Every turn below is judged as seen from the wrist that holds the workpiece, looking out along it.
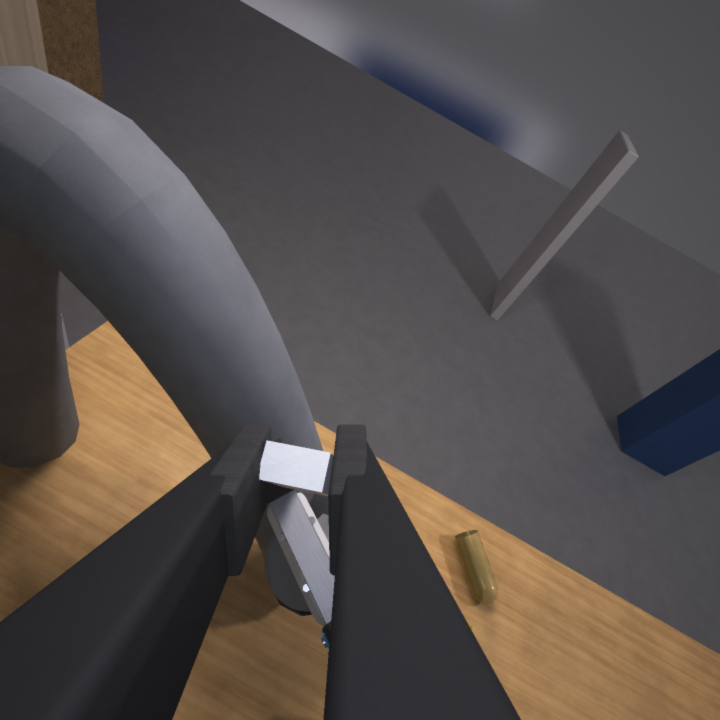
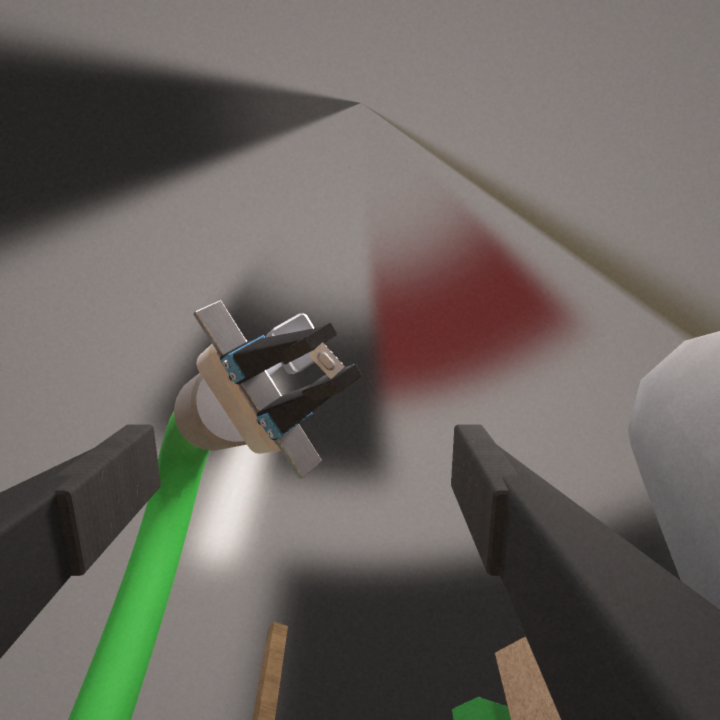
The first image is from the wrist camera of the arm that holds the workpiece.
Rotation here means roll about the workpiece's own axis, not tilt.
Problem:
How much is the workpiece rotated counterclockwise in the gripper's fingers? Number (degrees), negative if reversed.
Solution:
-11
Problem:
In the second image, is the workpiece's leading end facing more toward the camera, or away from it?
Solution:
Toward
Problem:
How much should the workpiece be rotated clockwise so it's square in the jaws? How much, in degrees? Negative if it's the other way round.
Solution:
-11
